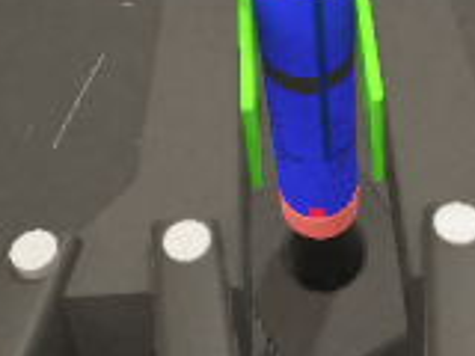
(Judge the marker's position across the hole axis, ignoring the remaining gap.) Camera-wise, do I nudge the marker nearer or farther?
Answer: nearer

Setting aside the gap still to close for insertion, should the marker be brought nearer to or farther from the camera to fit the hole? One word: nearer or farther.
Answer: nearer

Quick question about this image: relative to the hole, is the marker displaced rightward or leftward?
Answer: It's displaced rightward.

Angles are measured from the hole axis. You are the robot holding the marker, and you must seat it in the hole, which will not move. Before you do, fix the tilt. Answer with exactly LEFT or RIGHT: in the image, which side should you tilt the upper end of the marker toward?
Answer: LEFT

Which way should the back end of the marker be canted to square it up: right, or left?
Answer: It should be canted left.

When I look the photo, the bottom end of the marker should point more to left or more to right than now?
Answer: right

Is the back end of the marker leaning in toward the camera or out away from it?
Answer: toward

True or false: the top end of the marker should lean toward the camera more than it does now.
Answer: False

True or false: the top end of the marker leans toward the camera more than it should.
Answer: True
